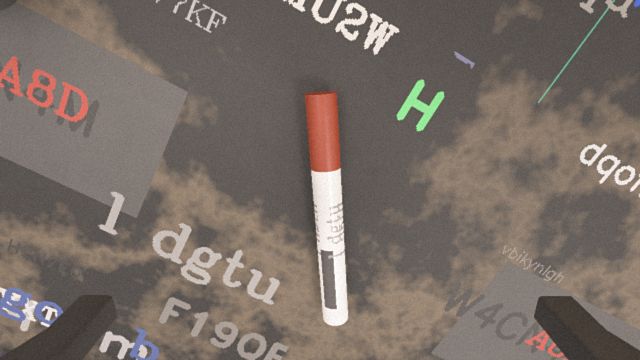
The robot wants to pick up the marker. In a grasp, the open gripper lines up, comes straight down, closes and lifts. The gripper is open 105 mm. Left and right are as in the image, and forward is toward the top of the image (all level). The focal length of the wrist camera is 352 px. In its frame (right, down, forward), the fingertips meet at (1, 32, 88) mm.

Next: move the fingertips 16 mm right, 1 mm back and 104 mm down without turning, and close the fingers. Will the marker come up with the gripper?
No.
